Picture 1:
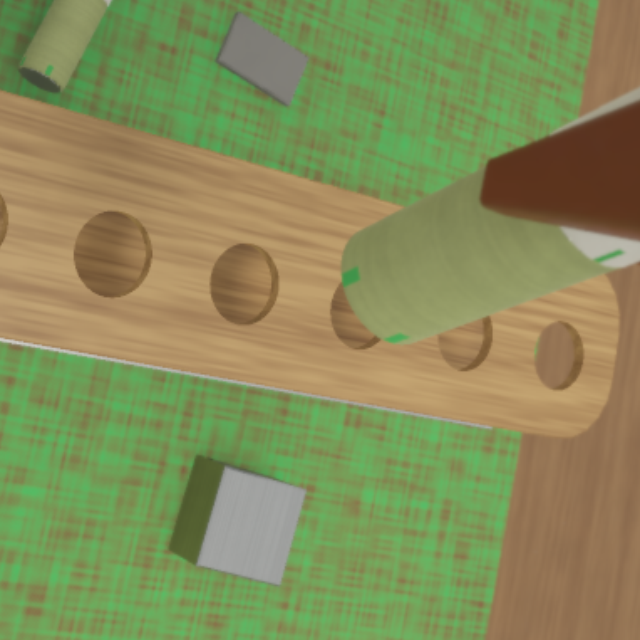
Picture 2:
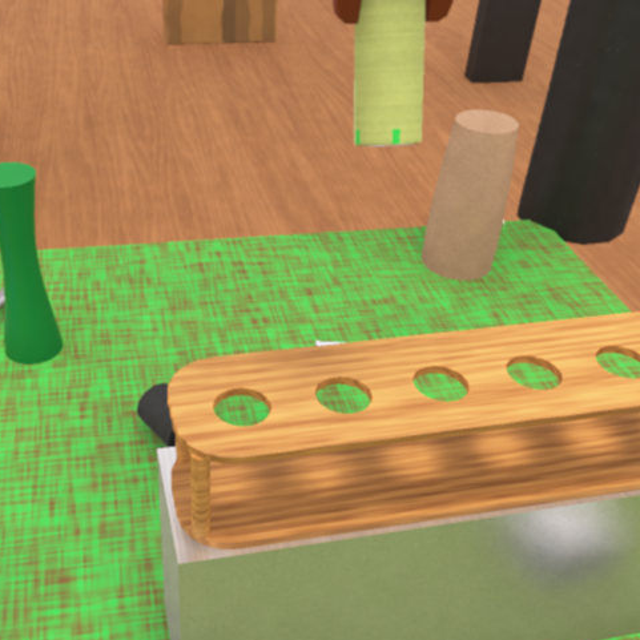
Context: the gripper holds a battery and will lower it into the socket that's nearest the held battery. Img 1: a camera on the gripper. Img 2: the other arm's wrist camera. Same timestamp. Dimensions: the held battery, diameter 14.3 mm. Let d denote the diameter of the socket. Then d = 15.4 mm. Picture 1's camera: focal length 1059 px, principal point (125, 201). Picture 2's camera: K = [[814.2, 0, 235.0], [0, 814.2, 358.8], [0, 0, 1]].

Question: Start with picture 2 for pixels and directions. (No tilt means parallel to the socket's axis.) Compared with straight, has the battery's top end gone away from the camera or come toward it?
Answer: Away

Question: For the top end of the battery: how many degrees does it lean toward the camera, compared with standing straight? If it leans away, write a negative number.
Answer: -20°

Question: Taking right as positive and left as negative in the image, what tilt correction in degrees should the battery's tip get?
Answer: -7°

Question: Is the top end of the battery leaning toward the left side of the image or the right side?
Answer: Left side

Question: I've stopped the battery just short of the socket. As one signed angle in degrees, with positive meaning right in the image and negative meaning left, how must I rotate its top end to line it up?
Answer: 7°

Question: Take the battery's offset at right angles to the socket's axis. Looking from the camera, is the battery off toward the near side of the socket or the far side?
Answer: Near side

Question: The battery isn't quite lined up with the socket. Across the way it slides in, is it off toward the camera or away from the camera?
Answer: toward

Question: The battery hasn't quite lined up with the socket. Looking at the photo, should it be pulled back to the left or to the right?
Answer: It should be pulled back to the left.
